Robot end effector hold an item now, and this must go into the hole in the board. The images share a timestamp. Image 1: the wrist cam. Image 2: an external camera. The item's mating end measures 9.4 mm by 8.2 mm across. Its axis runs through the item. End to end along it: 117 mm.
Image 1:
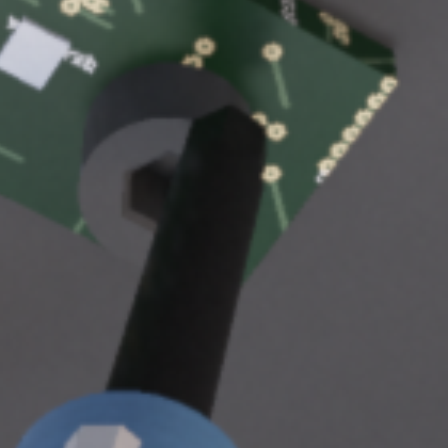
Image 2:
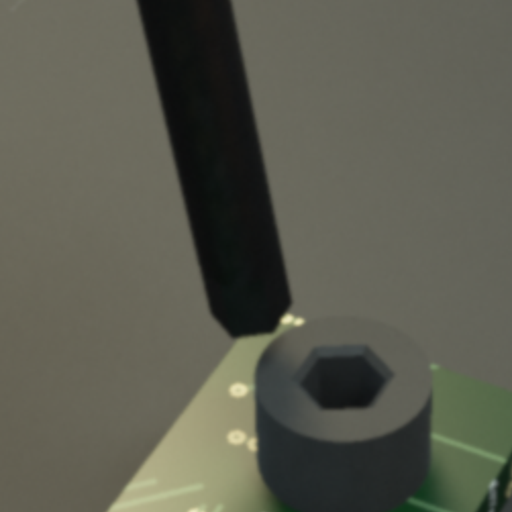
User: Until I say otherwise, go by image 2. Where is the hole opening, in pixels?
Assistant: (343, 376)
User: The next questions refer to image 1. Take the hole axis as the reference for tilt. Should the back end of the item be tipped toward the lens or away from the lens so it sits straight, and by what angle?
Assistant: Away from the lens, 7°
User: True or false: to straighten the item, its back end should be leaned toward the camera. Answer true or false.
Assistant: false
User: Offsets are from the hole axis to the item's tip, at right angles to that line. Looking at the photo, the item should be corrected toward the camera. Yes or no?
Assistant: No
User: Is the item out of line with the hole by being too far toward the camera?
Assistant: Yes
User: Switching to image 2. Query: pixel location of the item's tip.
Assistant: (252, 311)
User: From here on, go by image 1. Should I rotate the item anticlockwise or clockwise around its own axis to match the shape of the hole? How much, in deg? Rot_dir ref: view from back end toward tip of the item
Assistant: 0 degrees
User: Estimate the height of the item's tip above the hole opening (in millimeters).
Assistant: 4
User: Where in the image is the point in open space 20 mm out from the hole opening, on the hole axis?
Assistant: (165, 298)
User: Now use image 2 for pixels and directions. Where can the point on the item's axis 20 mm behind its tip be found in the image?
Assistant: (226, 192)
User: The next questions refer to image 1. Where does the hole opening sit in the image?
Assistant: (168, 195)
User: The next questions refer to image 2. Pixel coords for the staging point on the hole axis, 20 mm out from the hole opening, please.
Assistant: (342, 241)
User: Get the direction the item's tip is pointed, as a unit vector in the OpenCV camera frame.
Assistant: [0.14, 0.74, 0.66]
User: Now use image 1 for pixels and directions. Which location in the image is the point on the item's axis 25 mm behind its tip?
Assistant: (201, 245)
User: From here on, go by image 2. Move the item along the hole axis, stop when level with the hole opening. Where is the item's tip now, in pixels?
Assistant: (253, 341)
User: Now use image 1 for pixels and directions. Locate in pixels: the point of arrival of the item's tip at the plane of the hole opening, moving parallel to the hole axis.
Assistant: (229, 120)
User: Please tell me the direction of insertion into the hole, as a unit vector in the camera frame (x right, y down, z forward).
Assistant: [0.02, -0.57, 0.82]
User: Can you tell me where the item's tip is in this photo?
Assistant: (229, 142)
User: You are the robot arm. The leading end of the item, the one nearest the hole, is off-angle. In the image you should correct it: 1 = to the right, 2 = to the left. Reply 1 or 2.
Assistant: 2
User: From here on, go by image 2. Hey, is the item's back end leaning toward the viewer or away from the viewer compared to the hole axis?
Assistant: Toward
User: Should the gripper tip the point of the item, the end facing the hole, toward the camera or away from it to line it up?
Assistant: Toward the camera
